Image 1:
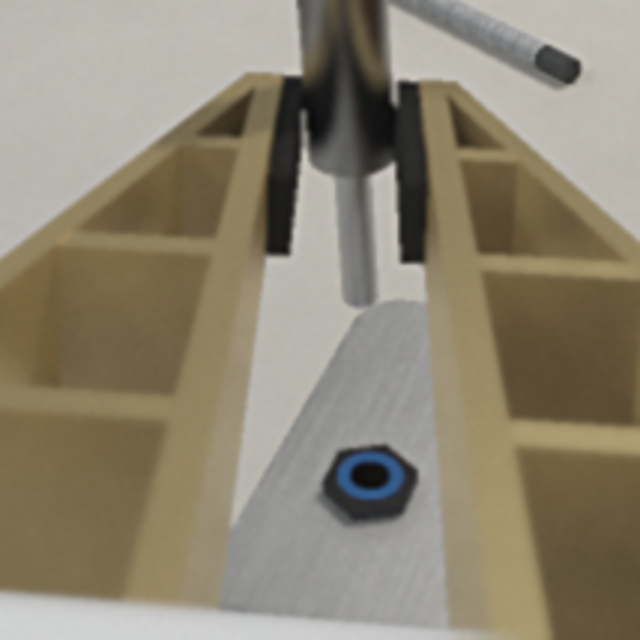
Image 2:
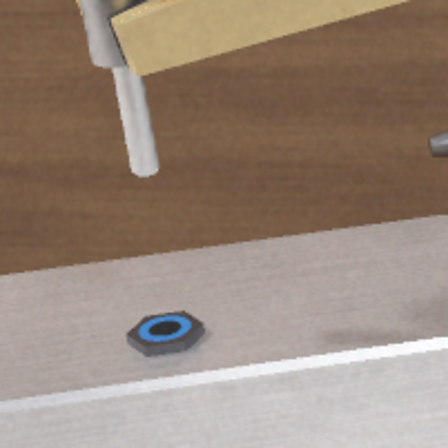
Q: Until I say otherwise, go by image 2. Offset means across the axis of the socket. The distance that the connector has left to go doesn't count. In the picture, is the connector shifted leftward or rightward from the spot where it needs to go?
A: It's shifted rightward.
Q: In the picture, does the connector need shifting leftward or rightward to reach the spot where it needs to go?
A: It needs shifting leftward.
